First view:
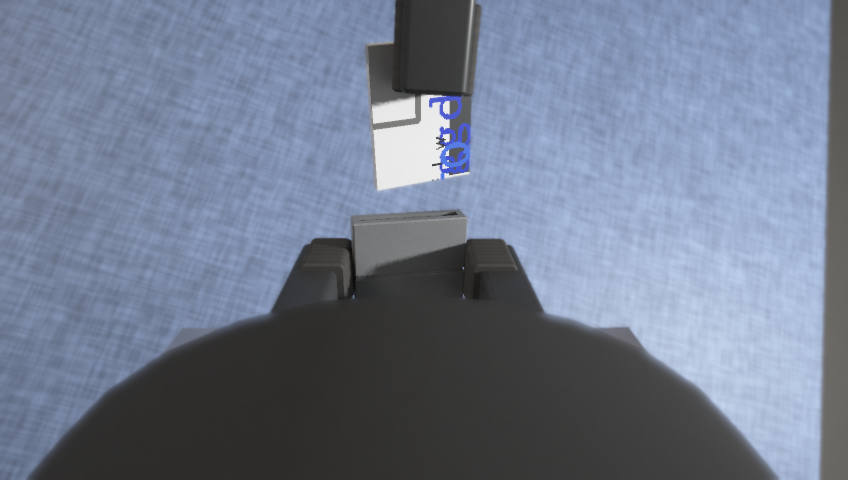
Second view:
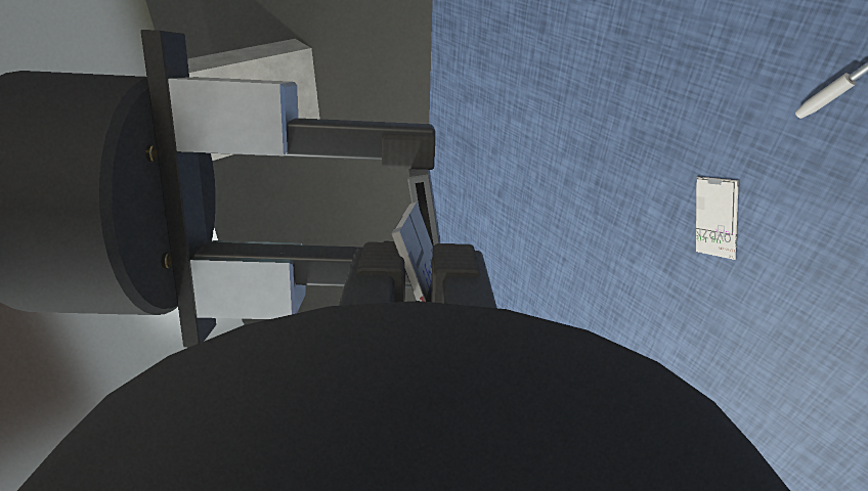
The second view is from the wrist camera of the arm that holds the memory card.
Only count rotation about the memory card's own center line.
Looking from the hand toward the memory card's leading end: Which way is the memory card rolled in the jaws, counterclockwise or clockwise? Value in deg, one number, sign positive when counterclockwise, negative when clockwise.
+21
